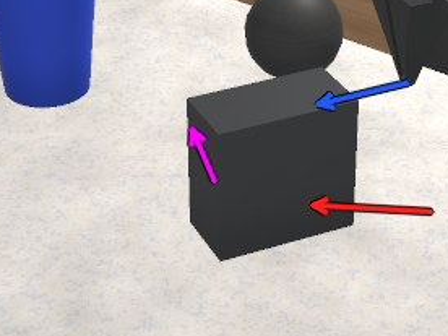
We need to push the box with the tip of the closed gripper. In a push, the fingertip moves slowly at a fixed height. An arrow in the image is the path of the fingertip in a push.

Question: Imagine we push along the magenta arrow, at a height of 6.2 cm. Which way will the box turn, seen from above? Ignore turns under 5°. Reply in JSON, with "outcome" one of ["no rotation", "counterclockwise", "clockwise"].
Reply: {"outcome": "clockwise"}
